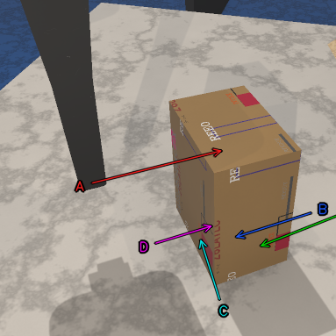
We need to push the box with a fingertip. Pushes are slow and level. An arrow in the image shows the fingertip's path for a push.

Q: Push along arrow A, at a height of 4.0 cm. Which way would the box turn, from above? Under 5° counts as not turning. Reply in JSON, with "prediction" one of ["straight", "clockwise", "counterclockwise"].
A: {"prediction": "clockwise"}

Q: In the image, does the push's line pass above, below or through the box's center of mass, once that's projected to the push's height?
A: Above it

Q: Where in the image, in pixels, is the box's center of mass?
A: (229, 183)

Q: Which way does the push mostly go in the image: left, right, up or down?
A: right
